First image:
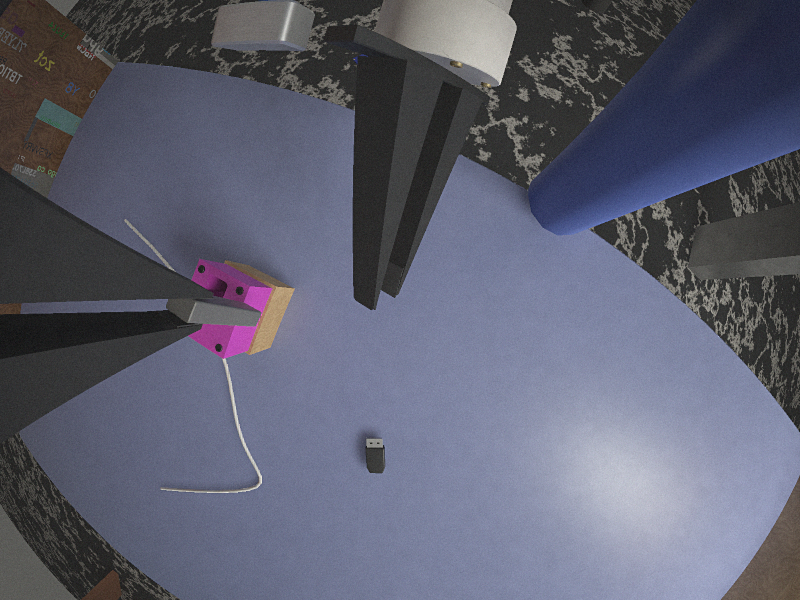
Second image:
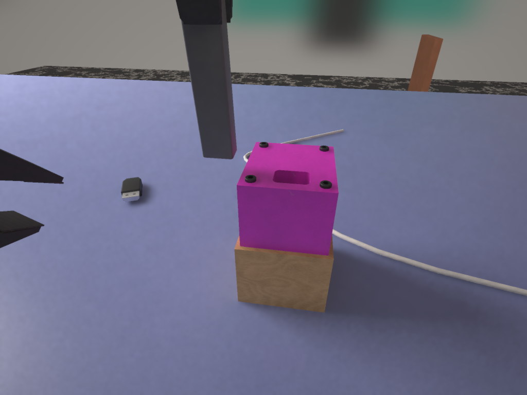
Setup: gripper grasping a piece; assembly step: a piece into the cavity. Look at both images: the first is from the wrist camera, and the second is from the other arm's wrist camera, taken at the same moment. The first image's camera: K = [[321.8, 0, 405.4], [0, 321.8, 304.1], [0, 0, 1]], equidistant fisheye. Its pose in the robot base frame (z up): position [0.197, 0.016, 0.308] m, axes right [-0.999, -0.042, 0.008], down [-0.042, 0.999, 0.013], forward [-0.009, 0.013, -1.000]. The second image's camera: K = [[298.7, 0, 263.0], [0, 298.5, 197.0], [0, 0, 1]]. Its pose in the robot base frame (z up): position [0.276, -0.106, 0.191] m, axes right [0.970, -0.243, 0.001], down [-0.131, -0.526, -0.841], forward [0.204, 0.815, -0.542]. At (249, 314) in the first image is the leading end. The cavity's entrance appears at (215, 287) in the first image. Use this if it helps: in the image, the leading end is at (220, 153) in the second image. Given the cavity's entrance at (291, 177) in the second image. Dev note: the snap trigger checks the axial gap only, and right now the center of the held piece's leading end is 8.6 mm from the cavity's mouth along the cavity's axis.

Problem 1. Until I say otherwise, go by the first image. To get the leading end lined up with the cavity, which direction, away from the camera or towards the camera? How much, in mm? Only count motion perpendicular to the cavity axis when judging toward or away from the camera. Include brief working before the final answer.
The first image: leading end at (249, 314), cavity at (215, 287)
The second image: leading end at (220, 153), cavity at (291, 177)
Let g be the gap along the axis, d the offset away from the first image's camera, and s the offset downward in the first image
s ≈ 17.1 mm
In the first image it looks -22.0 mm out along the axis: 0.55 g + 0.83 d - 0.06 s = -22.0
In the second image it looks 9.5 mm out along the axis: 0.88 g + 0.18 d + 0.44 s = 9.5
Solving: g = 8.6 mm, d = -31.0 mm
Answer: 31.0 mm away

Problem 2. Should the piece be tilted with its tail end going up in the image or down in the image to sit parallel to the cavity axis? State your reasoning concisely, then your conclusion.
Leading end at (249, 314)
50 mm back along its center line: (206, 308)
If it were straight, that would be at (202, 318)
The difference has a component of 10.7 px up in the image
At about 2.19 px/mm, that's 10.7 / 2.19 = 4.9 mm
Its tail end leans asin(4.9 / 50) = 6° that way, so its leading end points down in the image
Answer: Down

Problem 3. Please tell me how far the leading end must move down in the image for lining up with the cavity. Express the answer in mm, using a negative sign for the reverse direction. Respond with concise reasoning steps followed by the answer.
Leading end at (249, 314), cavity at (215, 287)
Gap along the axis ≈ 8.6 mm
Pushed straight in, it lands at (255, 313)
Its miss has a component of 26.8 px down in the image
Scale that way ≈ 1.57 px/mm
Offset = 26.8 / 1.57 = 17.1 mm
Answer: -17.1

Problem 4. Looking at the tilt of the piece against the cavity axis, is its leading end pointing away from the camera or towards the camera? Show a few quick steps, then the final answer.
If it were straight, the piece would be seen about 28° from end-on
It's seen about 25° from end-on
Its tail end leans 28 - 25 = 3° towards the camera, so its leading end points away from the camera
Answer: Away
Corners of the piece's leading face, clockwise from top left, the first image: (243, 302), (261, 312), (255, 326), (237, 316)
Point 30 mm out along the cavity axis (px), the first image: (188, 285)
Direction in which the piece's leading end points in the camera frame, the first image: [-0.05, 0.08, 1.00]
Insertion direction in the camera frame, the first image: [-0.01, -0.01, 1.00]
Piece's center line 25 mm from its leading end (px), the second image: (214, 103)
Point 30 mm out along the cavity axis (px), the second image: (295, 115)
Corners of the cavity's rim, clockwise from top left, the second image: (275, 169), (310, 172), (310, 185), (272, 182)
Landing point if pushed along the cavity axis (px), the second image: (221, 169)
